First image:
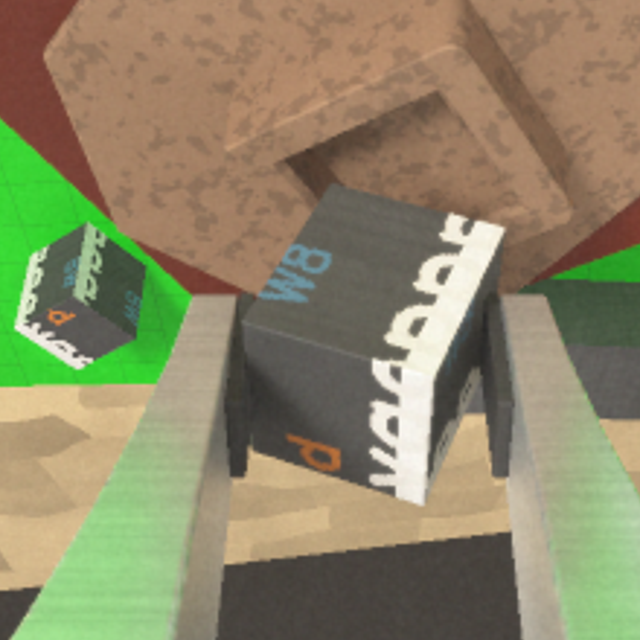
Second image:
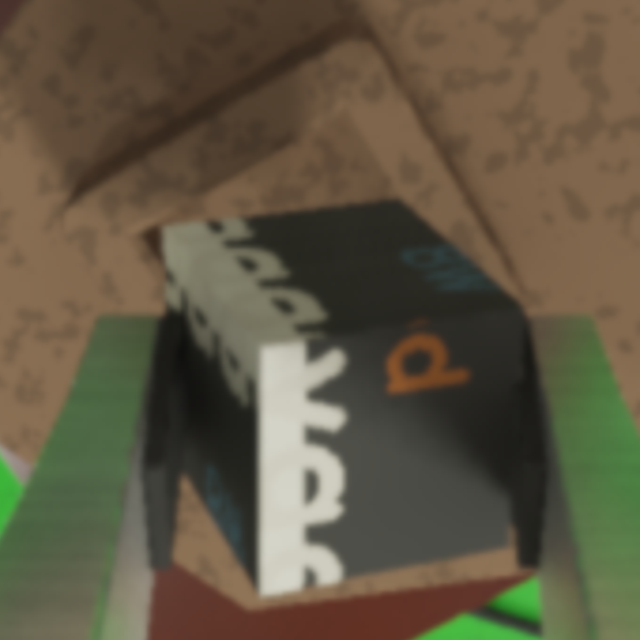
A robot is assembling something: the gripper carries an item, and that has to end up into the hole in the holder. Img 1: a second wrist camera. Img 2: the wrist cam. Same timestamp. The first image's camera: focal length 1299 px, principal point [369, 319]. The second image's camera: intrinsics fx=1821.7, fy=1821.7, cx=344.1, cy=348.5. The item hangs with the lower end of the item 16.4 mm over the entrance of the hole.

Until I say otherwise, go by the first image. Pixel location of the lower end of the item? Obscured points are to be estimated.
[413, 271]
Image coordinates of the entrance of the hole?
[402, 187]
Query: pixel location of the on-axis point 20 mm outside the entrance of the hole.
[405, 291]
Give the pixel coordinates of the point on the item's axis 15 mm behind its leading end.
[374, 344]
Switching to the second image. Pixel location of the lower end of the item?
[283, 324]
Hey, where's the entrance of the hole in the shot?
[299, 274]
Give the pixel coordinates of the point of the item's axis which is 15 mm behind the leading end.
[336, 387]
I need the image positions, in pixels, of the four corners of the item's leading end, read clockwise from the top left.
[163, 225], [399, 197], [391, 413], [168, 450]
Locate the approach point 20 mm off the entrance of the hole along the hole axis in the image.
[294, 335]
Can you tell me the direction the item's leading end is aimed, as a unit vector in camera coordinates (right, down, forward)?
[-0.36, -0.40, 0.84]
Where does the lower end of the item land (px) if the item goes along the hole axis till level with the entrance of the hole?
[288, 275]
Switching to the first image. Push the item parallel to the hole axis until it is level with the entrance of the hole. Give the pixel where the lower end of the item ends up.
[411, 187]
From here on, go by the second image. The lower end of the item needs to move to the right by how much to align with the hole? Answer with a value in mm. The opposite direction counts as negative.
1.2
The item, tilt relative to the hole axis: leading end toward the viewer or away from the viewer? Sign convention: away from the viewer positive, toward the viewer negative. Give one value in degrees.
-4
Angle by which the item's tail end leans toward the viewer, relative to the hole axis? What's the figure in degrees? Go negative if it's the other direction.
-4
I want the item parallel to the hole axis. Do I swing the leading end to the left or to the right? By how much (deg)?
22 degrees right
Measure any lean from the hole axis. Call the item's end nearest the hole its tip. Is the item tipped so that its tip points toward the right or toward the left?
Its tip points toward the left.
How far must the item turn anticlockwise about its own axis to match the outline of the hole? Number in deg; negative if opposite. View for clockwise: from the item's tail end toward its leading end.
31
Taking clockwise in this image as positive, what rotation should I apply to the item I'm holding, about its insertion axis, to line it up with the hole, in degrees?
-31°
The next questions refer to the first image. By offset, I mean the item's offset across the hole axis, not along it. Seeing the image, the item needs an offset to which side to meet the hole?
The left
